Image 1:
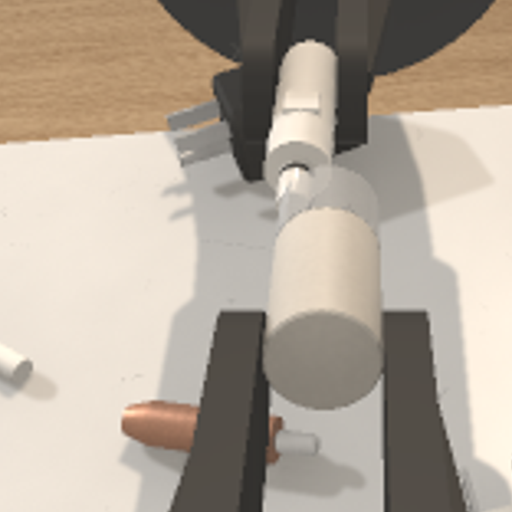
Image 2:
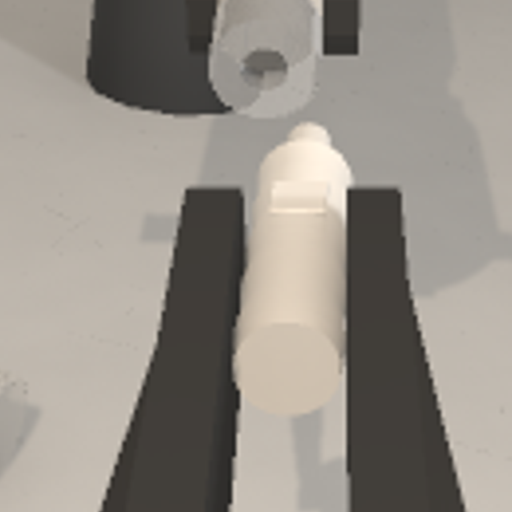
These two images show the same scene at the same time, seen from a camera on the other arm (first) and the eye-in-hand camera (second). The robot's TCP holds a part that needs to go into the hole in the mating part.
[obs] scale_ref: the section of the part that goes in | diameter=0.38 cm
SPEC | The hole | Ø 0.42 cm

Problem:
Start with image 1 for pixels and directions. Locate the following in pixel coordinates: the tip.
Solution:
(293, 206)

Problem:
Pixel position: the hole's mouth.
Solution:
(329, 209)

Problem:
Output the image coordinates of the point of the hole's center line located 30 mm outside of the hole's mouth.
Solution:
(334, 88)

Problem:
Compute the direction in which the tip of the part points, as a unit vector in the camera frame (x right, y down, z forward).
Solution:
[-0.03, 0.47, -0.88]

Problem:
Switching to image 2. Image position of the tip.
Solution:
(308, 142)

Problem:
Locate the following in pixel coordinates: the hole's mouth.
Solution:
(264, 69)

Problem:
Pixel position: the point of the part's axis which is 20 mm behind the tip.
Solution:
(296, 271)

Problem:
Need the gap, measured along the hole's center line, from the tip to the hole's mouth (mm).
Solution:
6.5

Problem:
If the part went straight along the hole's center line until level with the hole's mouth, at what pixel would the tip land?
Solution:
(309, 102)

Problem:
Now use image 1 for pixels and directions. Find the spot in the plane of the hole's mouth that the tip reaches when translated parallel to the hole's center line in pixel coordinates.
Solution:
(290, 238)

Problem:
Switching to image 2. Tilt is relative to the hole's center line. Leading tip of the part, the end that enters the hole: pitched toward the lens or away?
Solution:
Away

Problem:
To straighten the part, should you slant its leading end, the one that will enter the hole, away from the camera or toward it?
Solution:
toward

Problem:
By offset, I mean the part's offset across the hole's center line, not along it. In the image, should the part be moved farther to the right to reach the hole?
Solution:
No

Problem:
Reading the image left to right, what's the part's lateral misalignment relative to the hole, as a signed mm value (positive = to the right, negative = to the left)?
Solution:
+4.2 mm

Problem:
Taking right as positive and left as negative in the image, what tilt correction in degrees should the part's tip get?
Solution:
-2°

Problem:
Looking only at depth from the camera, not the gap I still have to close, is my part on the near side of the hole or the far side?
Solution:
It's on the far side.

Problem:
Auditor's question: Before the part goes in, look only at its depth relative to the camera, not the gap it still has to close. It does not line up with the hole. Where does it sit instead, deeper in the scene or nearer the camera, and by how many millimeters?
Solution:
Deeper in the scene, 3.1 mm
